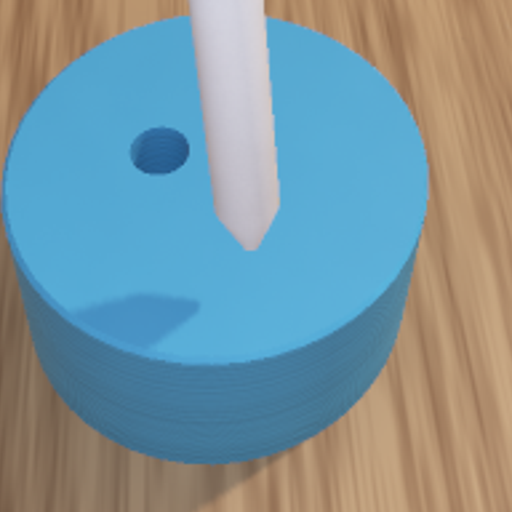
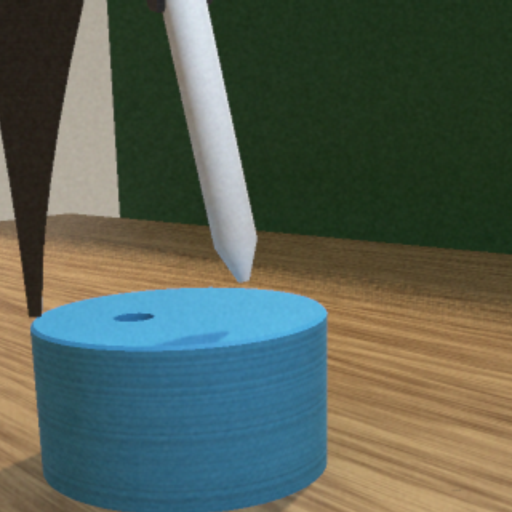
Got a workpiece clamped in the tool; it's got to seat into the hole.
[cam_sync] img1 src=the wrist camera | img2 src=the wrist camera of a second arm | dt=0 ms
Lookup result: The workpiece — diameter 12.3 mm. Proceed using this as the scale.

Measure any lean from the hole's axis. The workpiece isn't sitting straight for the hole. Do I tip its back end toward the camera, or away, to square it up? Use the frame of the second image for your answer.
Toward
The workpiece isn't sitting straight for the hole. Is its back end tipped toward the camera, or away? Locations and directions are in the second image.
Away
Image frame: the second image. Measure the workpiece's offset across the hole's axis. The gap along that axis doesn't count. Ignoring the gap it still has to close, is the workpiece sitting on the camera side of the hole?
Yes
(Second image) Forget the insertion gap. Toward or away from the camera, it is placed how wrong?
Too much toward the camera
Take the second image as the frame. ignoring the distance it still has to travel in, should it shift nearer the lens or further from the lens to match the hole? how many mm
further from the lens, 17.1 mm
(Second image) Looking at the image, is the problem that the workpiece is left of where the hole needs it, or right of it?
It's right of it.
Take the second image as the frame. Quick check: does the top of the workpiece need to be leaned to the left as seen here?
No.
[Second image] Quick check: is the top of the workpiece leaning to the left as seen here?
Yes.
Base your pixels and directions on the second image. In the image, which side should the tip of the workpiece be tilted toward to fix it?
Left
